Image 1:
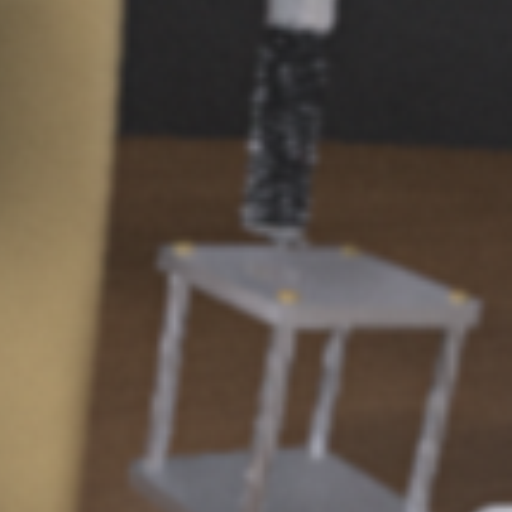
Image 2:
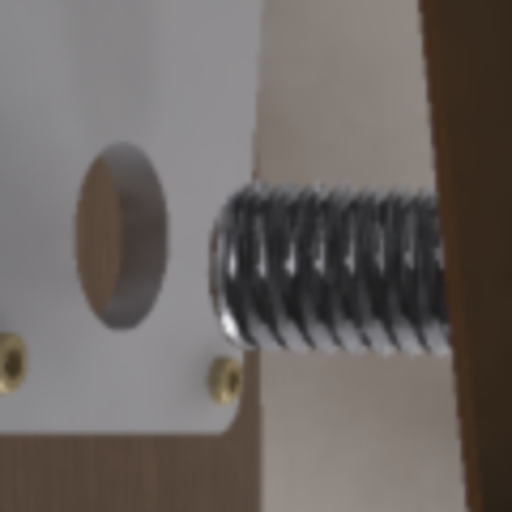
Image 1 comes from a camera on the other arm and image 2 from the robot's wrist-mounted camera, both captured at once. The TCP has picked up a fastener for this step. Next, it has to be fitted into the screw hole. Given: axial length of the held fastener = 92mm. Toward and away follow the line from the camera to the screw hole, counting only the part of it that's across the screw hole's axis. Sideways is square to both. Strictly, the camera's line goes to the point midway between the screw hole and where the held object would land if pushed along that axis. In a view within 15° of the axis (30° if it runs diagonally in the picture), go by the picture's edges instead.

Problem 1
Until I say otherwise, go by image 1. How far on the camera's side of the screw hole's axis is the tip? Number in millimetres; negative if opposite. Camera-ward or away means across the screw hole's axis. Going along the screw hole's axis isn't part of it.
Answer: 1.9
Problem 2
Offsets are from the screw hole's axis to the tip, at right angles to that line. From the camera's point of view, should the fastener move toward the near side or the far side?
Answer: Toward the far side.
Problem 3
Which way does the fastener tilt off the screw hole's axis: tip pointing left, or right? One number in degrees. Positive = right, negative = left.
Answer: 1
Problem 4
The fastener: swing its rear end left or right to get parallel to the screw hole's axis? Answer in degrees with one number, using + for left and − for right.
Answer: -1
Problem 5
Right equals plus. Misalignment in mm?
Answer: -1.6 mm
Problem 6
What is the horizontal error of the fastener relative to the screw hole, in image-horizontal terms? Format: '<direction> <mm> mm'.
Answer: left 1.6 mm
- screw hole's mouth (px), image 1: (274, 273)
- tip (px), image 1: (273, 227)
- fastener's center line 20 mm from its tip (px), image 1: (284, 139)
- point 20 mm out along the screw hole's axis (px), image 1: (286, 186)
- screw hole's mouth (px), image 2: (124, 236)
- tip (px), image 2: (244, 265)
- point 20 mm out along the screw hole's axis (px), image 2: (347, 240)
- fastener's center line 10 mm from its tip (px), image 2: (354, 268)
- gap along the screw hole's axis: 10.7 mm
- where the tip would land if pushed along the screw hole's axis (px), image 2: (125, 263)
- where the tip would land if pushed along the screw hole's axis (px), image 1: (267, 274)
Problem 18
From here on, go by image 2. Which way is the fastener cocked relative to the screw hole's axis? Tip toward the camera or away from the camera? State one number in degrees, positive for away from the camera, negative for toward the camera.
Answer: 0
